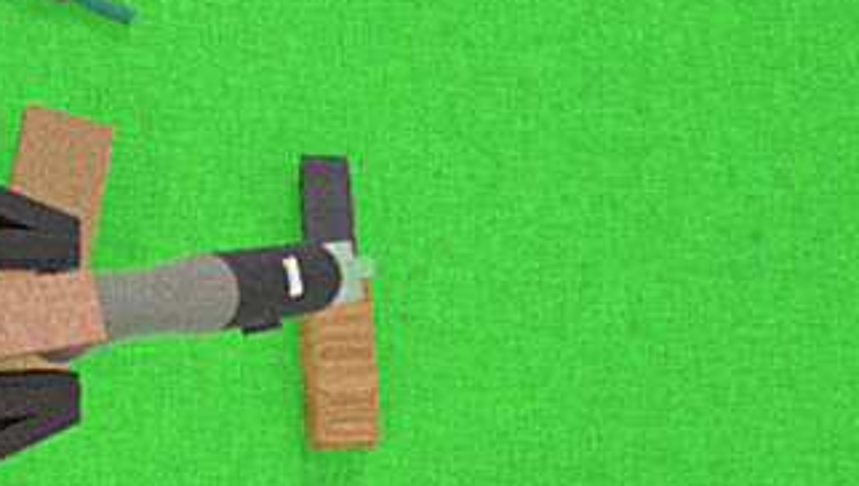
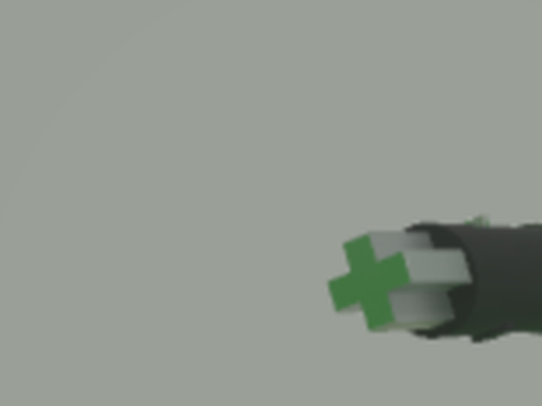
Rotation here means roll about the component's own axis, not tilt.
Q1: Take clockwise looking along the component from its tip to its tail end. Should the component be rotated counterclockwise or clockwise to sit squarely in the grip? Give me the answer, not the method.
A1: counterclockwise

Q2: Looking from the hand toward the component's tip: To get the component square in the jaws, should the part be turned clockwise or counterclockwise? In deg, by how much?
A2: clockwise, 12 degrees

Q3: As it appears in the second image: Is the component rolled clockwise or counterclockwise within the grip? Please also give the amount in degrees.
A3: clockwise, 12 degrees

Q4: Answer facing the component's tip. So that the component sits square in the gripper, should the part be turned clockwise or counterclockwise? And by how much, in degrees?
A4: counterclockwise, 12 degrees
